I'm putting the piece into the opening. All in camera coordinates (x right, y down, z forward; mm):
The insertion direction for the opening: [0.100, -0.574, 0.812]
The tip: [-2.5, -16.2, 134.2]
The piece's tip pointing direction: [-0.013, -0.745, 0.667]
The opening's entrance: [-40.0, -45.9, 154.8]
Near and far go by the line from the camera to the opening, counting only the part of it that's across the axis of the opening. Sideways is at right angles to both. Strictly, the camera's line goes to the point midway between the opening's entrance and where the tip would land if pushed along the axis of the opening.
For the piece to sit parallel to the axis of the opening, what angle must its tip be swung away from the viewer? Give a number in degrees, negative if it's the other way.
8
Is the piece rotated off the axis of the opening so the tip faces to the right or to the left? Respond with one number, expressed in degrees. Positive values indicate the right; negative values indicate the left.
-12
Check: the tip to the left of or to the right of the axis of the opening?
Right
